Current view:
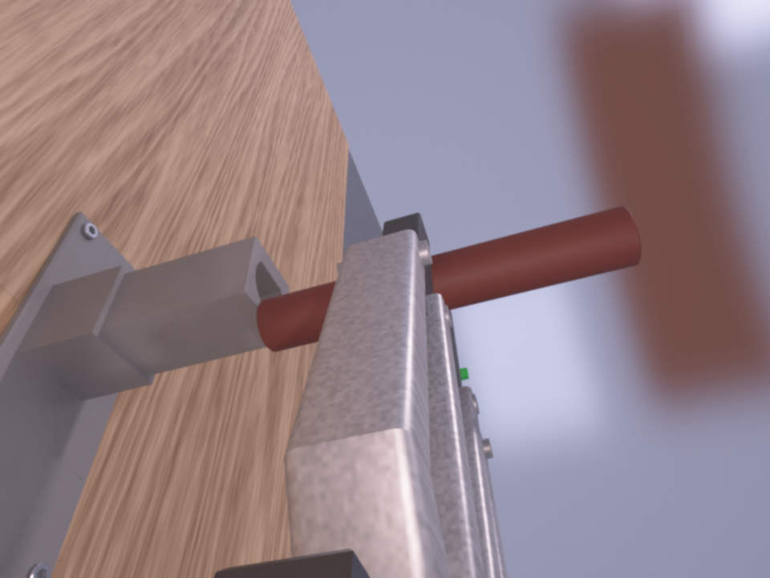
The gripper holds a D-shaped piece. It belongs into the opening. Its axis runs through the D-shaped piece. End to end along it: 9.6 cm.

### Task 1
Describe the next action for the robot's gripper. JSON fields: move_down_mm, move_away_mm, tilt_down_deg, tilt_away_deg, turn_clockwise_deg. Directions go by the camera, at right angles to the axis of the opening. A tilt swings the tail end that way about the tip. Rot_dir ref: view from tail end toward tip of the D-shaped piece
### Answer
{"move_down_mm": -10.1, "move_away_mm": 10.1, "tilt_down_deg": 0, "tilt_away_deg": 0, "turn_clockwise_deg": -13}
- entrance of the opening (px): [270, 289]
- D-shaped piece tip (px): [268, 326]
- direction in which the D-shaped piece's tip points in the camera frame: [-0.95, 0.24, 0.19]
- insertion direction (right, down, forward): [-0.95, 0.24, 0.19]
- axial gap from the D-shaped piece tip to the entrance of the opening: 1.2 mm
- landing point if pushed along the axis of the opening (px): [264, 327]
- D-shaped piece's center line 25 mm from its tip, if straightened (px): [353, 304]
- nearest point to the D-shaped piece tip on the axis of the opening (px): [273, 288]
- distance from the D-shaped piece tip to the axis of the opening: 14.3 mm
